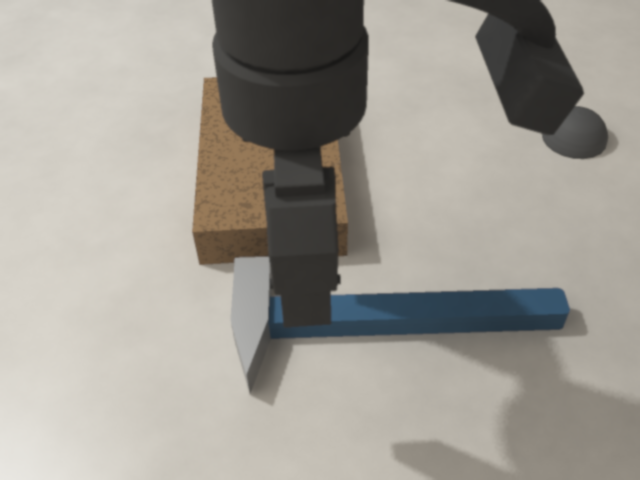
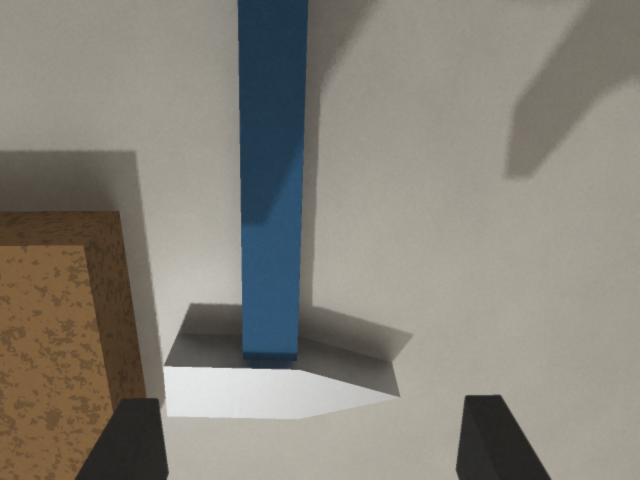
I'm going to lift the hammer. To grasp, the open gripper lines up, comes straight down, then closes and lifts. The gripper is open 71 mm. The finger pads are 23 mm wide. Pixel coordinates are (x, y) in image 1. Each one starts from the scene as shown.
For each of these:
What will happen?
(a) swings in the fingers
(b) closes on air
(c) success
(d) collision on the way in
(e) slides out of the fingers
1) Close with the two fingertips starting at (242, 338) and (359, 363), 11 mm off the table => d
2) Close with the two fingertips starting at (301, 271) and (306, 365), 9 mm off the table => c
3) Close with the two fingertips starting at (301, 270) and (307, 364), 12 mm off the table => c
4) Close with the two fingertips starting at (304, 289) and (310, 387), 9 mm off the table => c
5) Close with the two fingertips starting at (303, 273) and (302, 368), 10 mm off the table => c
